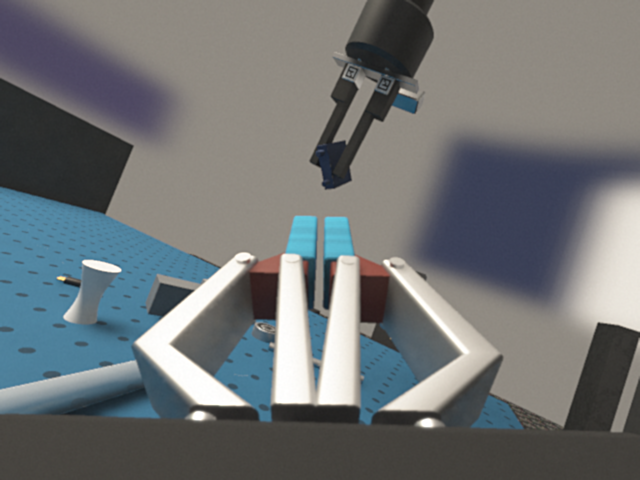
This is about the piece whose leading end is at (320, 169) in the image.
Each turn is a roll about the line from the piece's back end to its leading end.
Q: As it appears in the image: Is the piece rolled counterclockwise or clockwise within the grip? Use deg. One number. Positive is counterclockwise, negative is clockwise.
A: 31
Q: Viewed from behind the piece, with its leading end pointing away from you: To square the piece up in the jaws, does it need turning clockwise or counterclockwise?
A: counterclockwise
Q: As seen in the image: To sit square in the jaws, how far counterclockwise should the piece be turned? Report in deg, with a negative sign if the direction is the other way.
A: -31
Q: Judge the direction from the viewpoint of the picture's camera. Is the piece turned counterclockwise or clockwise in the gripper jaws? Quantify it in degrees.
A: 31 degrees counterclockwise
